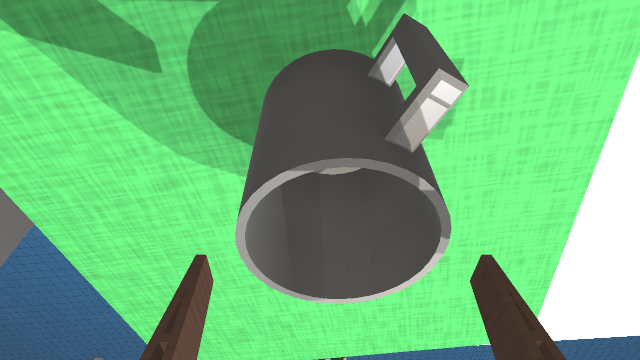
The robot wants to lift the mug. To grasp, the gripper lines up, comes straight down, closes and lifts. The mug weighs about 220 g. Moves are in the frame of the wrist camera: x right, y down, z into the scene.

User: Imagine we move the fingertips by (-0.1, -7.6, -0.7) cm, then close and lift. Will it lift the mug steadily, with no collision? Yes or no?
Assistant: No

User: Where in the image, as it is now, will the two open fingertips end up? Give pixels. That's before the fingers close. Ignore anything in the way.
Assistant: (200, 28) and (480, 31)

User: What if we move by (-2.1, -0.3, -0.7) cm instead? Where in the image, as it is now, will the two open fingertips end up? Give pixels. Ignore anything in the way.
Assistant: (134, 264) and (417, 264)

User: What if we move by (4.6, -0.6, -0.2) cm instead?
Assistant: (352, 251) and (620, 251)

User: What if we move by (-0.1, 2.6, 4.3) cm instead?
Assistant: (237, 303) and (433, 302)

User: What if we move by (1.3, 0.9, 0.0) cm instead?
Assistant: (250, 295) and (515, 294)

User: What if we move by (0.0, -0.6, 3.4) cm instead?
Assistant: (234, 234) and (441, 235)

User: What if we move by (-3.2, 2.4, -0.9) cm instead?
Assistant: (95, 356) and (383, 355)

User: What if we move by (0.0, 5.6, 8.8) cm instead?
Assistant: (256, 331) and (410, 330)

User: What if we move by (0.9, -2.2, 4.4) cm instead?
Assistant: (259, 194) and (454, 194)
